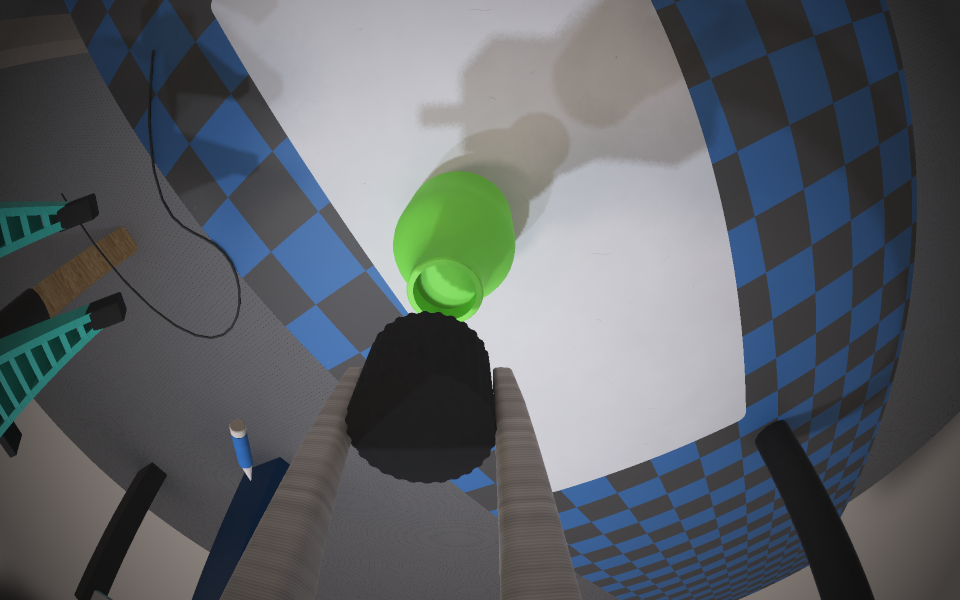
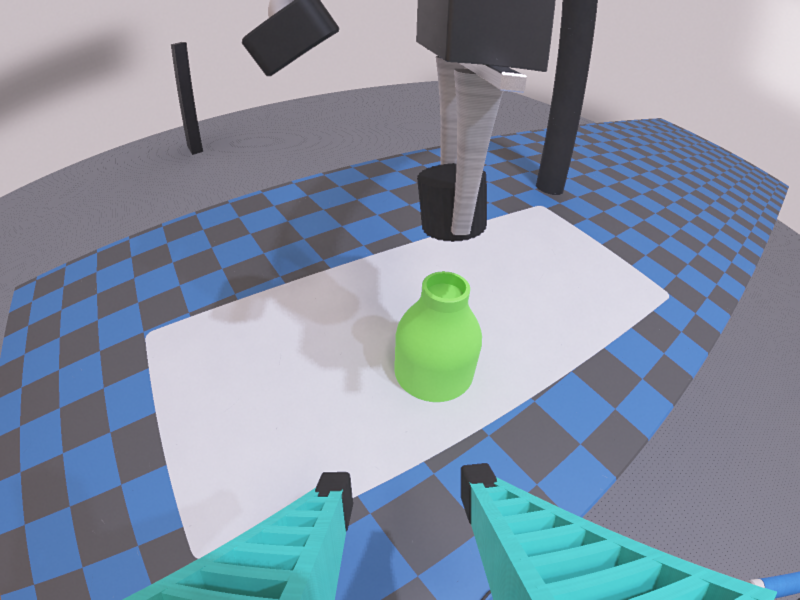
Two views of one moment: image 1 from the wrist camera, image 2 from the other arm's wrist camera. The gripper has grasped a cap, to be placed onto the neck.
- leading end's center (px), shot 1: (429, 366)
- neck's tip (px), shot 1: (444, 293)
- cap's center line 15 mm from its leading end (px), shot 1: (425, 396)
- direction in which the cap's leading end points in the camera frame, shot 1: [-0.04, -0.40, 0.92]
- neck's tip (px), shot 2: (446, 285)
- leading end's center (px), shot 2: (454, 225)
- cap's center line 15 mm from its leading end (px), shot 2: (453, 200)
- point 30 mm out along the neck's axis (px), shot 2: (451, 244)
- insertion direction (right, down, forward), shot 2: [-0.03, 0.75, 0.66]
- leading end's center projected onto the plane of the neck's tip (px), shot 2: (446, 285)
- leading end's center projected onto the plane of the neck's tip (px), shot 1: (443, 293)
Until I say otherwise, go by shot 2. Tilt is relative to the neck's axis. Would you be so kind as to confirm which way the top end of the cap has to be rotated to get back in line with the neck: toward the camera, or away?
Toward
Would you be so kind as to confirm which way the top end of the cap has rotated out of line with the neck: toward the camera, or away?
Away
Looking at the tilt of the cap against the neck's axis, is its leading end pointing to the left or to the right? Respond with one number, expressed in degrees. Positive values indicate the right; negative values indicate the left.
9
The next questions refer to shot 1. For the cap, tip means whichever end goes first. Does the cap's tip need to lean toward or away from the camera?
It needs to lean toward the camera.
